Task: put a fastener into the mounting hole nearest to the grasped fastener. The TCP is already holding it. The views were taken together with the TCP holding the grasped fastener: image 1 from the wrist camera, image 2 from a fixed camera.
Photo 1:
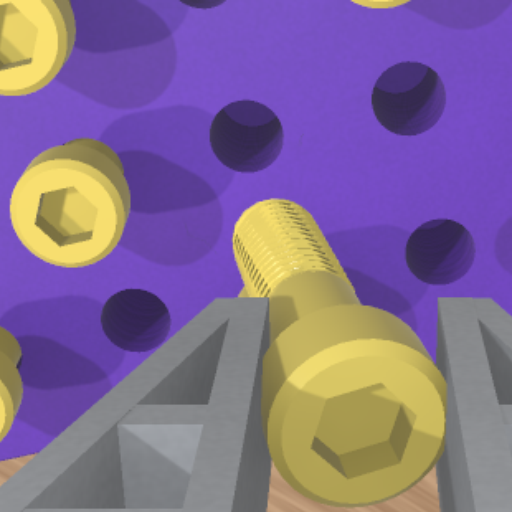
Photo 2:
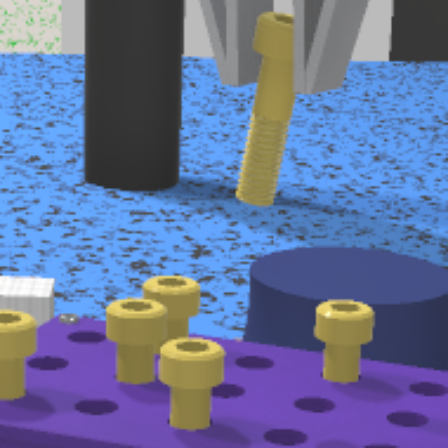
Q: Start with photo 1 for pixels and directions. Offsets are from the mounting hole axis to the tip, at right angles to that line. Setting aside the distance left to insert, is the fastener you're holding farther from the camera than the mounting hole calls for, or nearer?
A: Nearer
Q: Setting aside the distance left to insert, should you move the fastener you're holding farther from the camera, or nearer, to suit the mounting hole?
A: Farther
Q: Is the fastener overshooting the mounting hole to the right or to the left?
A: right
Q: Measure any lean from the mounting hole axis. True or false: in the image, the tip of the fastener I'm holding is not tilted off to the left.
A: False
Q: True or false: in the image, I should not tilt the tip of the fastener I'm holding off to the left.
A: True
